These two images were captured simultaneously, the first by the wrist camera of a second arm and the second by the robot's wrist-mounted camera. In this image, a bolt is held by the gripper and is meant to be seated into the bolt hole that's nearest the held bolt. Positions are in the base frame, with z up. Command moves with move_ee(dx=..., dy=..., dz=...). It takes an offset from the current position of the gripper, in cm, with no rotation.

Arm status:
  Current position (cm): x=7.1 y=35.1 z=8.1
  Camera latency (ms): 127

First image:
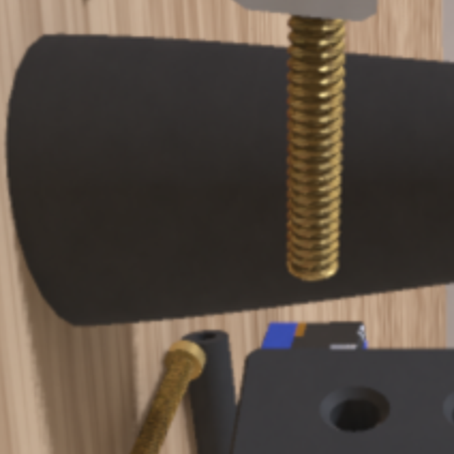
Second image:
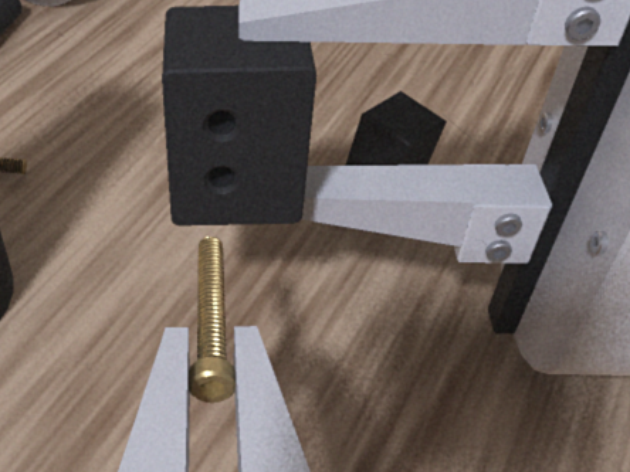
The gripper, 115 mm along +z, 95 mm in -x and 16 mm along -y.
move_ee(dx=-9.5, dy=-1.6, dz=11.5)
